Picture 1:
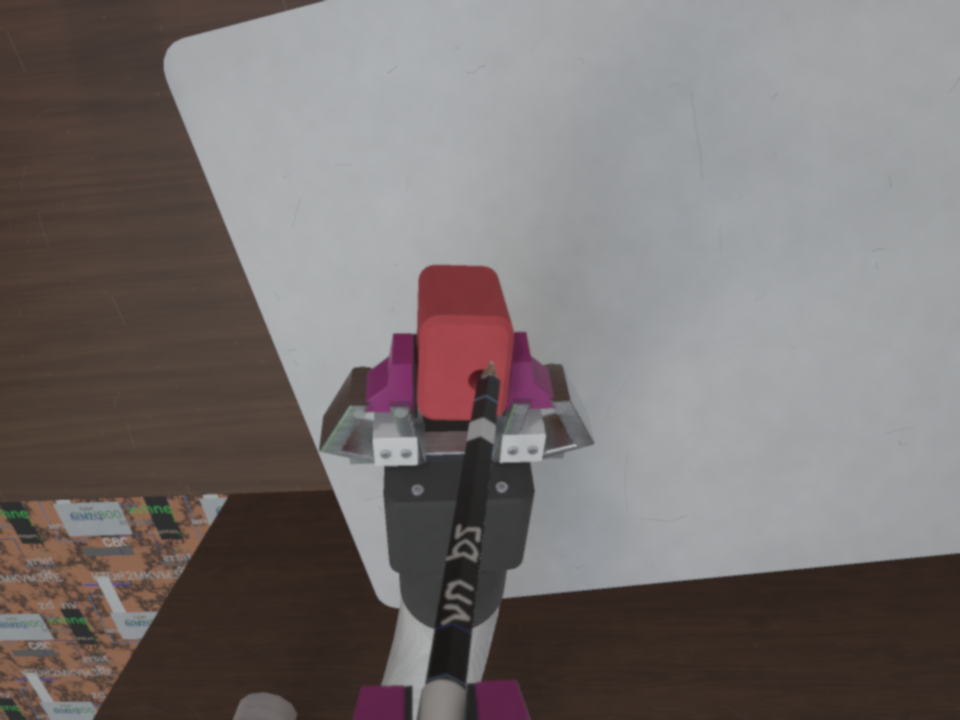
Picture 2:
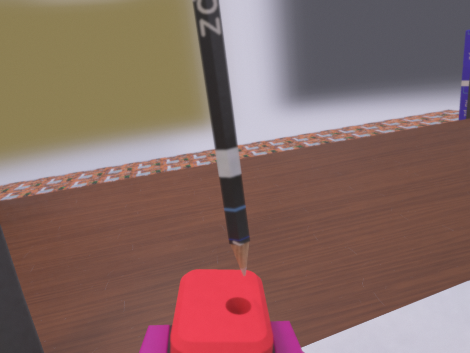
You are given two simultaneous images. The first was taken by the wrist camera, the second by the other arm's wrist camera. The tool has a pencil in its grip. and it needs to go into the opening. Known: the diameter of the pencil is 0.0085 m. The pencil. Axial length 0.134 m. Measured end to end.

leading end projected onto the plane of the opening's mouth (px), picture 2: (243, 287)
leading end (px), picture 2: (244, 275)
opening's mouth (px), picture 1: (480, 380)
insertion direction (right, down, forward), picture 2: [-0.05, 0.95, 0.30]
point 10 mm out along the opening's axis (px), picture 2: (239, 280)

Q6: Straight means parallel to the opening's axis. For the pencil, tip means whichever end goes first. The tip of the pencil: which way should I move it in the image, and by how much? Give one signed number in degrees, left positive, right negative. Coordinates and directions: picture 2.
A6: 10.1°

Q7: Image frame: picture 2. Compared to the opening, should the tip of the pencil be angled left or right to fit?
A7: Left.
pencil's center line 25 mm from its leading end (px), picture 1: (486, 402)
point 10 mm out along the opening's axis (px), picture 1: (483, 395)
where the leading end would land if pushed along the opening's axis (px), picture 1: (490, 354)
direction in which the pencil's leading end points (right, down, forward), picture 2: [0.13, 0.94, 0.30]

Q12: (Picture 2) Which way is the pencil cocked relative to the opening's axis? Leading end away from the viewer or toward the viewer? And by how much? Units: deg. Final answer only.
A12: away, 0.9°
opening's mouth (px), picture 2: (238, 305)
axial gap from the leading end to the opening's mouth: 5 mm
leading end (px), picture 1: (491, 362)

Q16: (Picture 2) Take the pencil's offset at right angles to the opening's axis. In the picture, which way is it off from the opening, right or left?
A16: right

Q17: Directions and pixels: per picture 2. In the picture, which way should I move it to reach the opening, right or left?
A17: left
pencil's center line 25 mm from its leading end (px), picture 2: (235, 213)

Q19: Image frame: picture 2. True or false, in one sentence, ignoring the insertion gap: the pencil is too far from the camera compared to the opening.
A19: True, it is too far from the camera.
